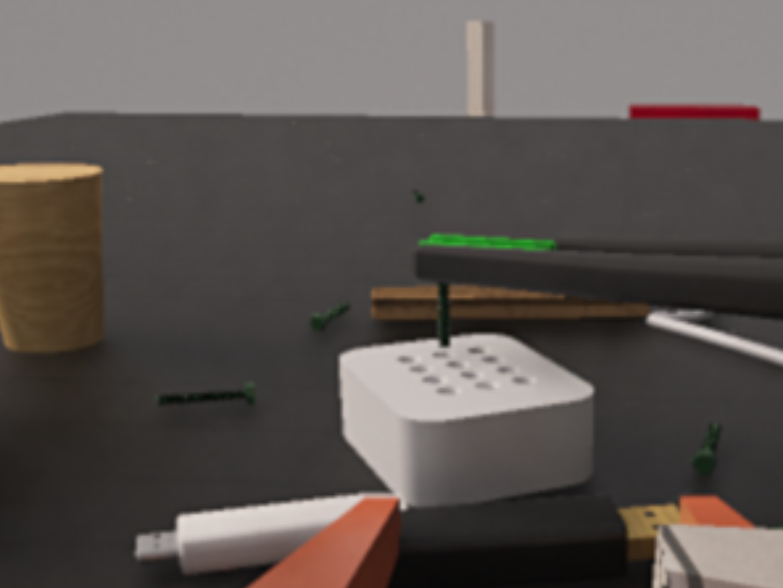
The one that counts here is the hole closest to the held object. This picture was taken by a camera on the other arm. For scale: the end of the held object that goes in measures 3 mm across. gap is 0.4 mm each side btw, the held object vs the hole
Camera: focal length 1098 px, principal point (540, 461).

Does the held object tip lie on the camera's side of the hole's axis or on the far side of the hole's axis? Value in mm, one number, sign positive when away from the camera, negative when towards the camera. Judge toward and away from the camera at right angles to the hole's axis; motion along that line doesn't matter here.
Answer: -0.1

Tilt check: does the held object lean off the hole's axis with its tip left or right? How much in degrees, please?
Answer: left, 0.7°

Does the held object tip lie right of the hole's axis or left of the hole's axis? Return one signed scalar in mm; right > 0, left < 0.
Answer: 0.2

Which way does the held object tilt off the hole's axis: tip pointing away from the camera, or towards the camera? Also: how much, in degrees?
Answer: Unclear from this view: probably between 10.0° towards and 26.0° away. I'd look again from closer, or from another side.

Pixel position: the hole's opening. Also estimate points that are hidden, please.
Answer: (444, 354)

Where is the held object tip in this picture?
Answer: (444, 346)

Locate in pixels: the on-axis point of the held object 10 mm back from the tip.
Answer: (443, 302)

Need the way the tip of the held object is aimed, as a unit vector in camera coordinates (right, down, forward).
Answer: [-0.01, 0.94, 0.35]

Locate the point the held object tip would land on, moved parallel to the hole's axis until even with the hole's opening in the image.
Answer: (444, 354)
